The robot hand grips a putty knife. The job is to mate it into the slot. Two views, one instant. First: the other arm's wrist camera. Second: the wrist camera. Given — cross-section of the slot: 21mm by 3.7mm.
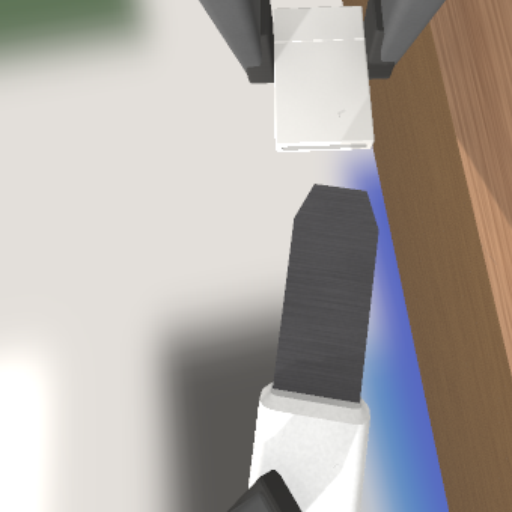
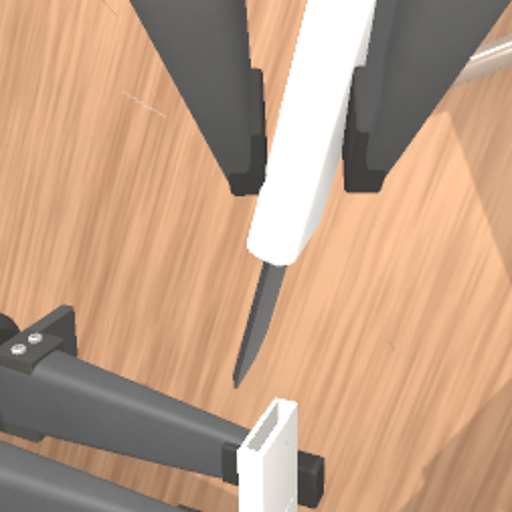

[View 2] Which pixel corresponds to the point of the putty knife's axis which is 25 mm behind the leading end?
[265, 302]
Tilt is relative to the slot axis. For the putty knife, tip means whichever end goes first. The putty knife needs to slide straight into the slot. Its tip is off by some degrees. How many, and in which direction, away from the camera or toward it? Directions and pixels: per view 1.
18 degrees, toward the camera.
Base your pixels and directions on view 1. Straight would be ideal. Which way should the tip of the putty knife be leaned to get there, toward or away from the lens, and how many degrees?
Away from the lens, 18°
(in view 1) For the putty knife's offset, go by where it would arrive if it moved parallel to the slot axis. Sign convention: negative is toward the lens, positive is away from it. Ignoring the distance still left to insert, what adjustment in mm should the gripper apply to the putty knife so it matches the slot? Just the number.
7.4
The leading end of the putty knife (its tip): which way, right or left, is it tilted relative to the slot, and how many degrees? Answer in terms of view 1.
Right, 10°
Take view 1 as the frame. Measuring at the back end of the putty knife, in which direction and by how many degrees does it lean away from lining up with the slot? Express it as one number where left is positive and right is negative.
+10°
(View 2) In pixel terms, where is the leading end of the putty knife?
[245, 373]
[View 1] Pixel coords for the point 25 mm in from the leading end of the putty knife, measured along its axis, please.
[326, 302]
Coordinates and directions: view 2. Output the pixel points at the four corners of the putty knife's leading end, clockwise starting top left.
[252, 358], [255, 359], [236, 389], [234, 388]
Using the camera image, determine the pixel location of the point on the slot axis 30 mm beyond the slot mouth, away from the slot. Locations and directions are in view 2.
[266, 318]
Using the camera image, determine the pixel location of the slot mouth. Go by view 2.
[268, 424]
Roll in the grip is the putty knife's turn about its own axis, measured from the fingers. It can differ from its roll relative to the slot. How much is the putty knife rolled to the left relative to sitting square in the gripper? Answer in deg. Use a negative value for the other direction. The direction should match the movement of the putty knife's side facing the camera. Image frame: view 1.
-22
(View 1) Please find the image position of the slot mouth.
[324, 147]
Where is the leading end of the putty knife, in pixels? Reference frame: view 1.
[340, 187]
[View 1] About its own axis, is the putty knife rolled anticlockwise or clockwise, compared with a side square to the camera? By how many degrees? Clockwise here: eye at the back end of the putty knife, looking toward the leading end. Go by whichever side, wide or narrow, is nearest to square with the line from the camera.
1 degree clockwise
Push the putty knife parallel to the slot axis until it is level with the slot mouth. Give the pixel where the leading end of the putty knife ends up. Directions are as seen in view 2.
[246, 412]
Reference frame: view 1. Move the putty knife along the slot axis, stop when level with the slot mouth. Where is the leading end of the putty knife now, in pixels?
[337, 137]
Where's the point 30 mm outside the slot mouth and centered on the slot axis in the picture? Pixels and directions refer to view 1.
[331, 277]
